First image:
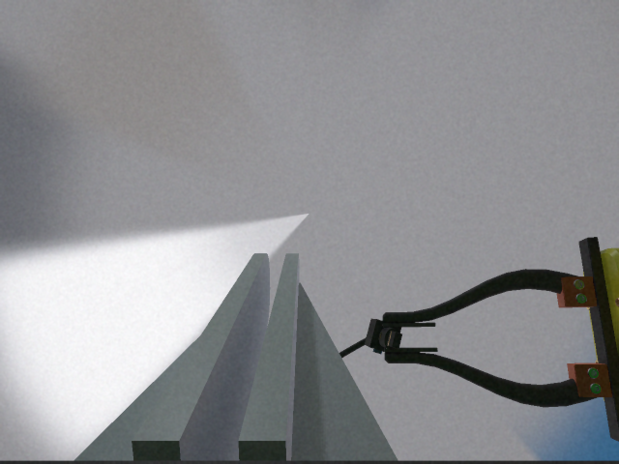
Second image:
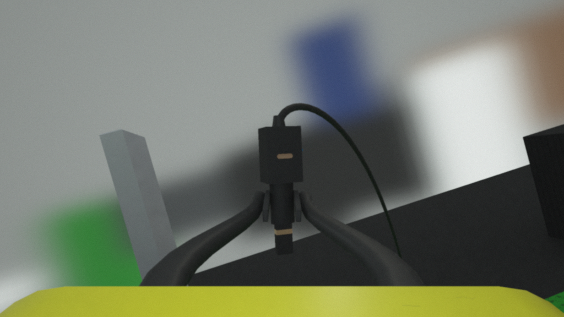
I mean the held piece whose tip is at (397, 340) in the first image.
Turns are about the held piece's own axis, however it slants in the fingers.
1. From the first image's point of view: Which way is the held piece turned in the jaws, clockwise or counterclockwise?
clockwise
